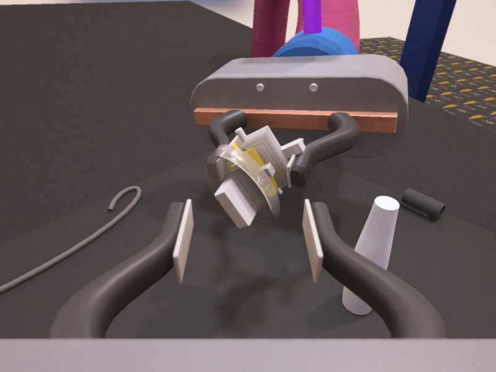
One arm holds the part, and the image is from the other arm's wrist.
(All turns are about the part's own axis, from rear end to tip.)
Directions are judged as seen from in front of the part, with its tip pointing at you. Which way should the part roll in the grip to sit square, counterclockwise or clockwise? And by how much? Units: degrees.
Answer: clockwise, 28 deg
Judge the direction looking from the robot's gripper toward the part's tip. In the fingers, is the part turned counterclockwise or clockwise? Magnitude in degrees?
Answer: clockwise, 28 deg
